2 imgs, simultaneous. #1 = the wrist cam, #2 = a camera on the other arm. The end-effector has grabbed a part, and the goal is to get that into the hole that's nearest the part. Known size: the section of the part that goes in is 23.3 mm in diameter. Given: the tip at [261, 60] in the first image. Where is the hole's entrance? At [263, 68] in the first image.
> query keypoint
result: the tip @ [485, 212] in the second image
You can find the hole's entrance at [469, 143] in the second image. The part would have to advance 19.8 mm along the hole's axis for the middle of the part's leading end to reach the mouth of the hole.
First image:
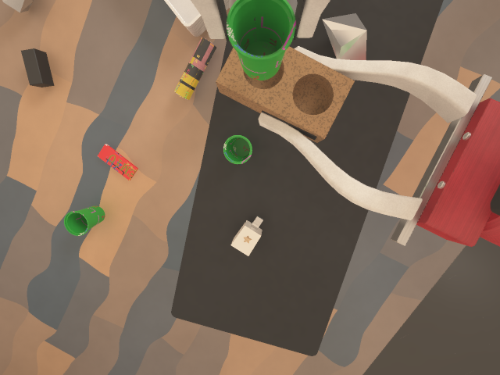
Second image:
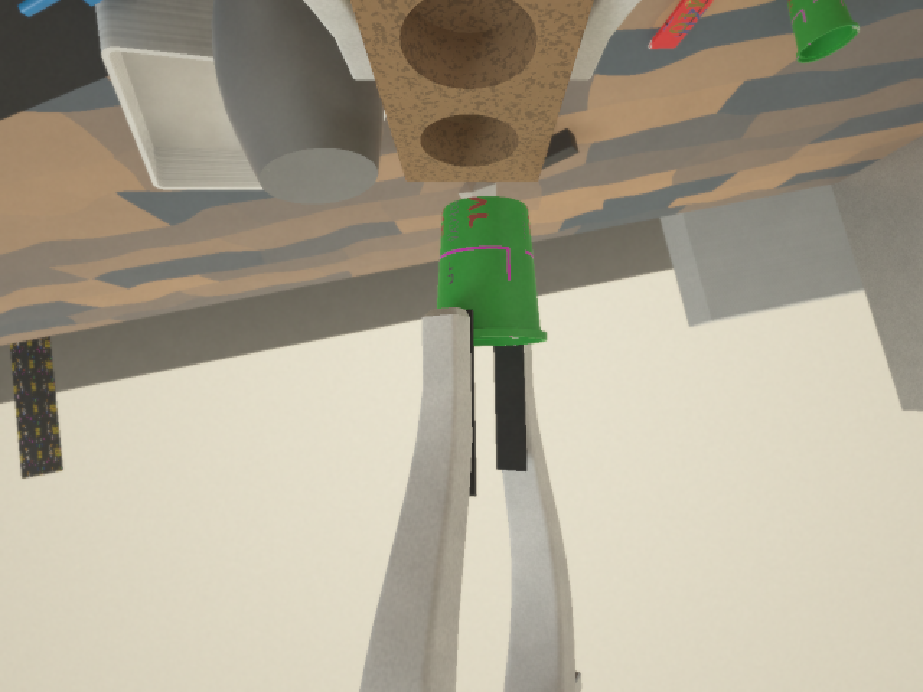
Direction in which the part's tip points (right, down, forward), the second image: [-0.02, -0.99, 0.10]
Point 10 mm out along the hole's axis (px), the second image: [469, 177]
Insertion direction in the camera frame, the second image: [0.00, -0.99, 0.13]

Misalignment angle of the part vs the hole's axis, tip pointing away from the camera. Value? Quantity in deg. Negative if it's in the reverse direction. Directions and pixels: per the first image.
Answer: 0
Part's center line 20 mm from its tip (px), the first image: [261, 42]
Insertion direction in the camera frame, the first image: [-0.01, -0.01, 1.00]
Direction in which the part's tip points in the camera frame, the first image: [0.02, -0.02, 1.00]

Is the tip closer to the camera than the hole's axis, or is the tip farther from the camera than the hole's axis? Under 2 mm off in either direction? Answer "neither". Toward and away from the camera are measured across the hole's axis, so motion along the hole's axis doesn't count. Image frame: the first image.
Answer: Closer

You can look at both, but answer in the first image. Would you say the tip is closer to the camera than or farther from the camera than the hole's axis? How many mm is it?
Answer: 3.8 mm closer
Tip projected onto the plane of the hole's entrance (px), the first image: [260, 73]
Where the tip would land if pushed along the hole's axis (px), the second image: [484, 143]

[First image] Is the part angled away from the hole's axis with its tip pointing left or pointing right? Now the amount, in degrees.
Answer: 2° right

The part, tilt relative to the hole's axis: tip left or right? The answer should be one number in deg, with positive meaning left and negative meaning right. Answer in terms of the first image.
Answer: -2
